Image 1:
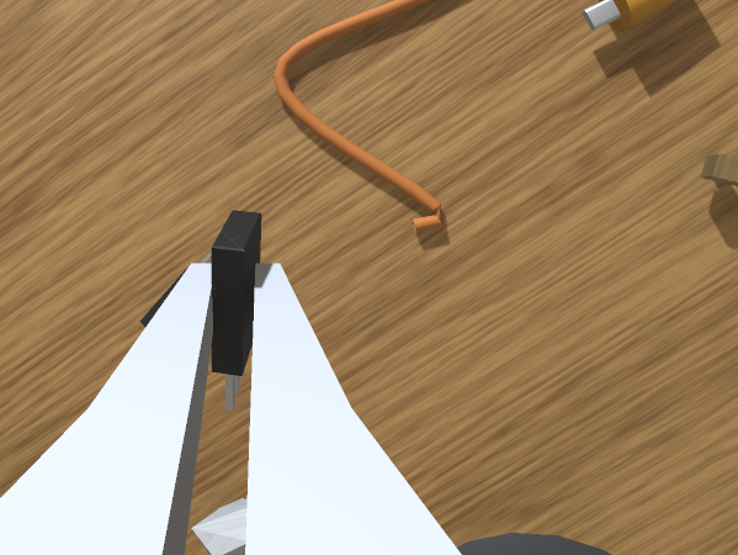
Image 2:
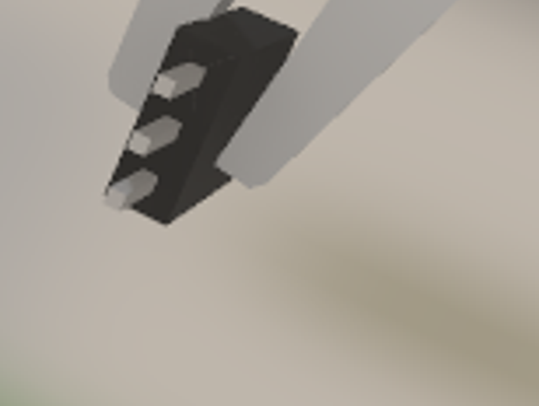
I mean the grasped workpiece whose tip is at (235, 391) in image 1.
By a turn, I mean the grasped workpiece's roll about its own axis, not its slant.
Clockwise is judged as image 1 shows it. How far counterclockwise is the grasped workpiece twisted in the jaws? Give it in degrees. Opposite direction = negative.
-10
